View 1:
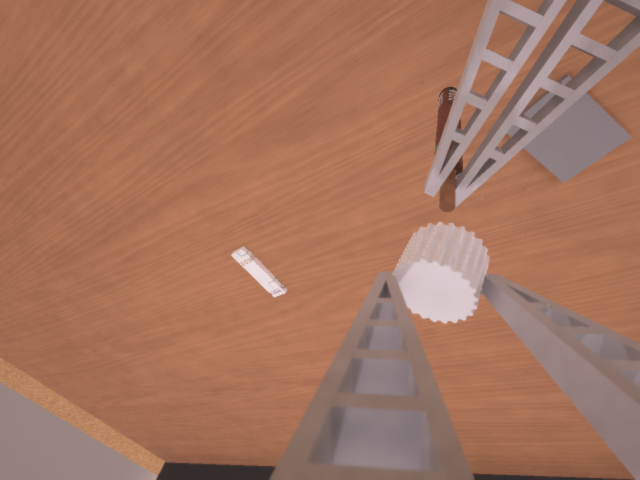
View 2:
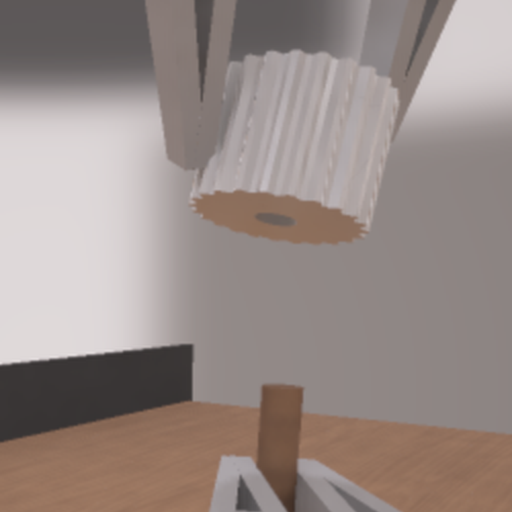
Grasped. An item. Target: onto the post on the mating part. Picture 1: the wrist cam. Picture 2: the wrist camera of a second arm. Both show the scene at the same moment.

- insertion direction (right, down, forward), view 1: [0.27, -0.61, 0.74]
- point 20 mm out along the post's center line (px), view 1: (446, 241)
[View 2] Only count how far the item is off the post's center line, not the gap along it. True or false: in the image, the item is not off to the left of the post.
False
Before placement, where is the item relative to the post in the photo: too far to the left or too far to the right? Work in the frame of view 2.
It's too far to the left.
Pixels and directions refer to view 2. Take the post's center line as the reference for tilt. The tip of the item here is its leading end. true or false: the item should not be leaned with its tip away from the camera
false
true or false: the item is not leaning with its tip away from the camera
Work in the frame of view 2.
true
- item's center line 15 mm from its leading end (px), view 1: (433, 287)
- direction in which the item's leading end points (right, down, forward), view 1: [0.47, -0.60, 0.65]
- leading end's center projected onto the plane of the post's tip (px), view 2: (264, 383)
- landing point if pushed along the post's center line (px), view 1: (447, 213)
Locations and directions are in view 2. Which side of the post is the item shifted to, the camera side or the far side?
The far side, 2 mm.
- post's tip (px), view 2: (282, 386)
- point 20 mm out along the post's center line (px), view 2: (293, 234)
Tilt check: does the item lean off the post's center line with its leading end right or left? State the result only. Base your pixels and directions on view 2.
left
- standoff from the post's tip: 22 mm
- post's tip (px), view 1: (447, 205)
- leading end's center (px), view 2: (275, 219)
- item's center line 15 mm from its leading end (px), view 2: (301, 109)
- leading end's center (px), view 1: (447, 253)
